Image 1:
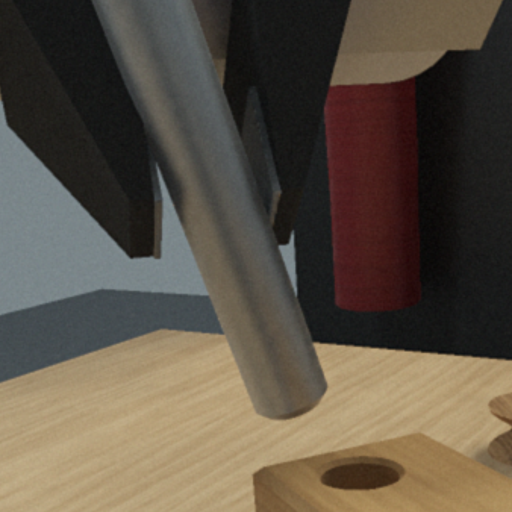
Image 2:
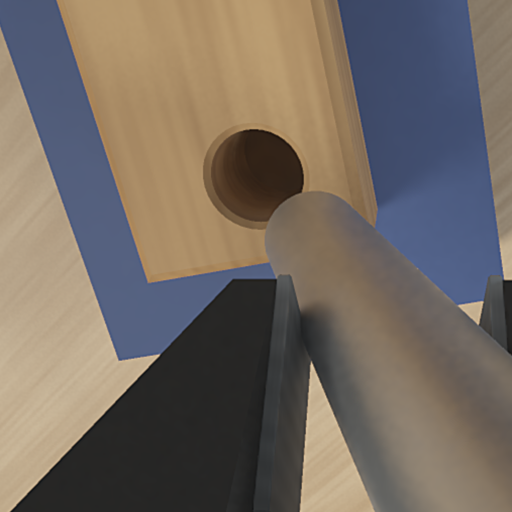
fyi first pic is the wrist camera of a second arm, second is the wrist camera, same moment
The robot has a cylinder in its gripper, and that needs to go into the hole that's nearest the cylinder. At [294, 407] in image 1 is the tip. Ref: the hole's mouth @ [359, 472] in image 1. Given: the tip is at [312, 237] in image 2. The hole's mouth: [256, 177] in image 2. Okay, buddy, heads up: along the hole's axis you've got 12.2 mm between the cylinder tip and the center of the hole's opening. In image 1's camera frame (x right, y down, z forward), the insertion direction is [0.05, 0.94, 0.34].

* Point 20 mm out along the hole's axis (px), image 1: [356, 368]
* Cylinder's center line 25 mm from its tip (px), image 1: [247, 280]
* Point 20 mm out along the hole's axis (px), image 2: [227, 205]
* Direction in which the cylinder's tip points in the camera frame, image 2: [-0.28, -0.34, 0.90]
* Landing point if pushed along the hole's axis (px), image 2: [321, 217]
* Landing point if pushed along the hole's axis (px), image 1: [298, 468]
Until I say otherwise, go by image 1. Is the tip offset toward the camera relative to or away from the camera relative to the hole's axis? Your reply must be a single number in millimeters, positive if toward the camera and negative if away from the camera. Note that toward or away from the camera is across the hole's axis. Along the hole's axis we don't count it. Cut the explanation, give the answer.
-3.4
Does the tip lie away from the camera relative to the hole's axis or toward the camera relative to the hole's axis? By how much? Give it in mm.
Away, 3.4 mm
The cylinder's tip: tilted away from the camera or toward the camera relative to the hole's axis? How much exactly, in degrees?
Away, 5 deg
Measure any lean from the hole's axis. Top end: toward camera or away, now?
toward
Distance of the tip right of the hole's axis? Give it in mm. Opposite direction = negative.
-11.4
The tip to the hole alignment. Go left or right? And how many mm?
Right, 11.4 mm
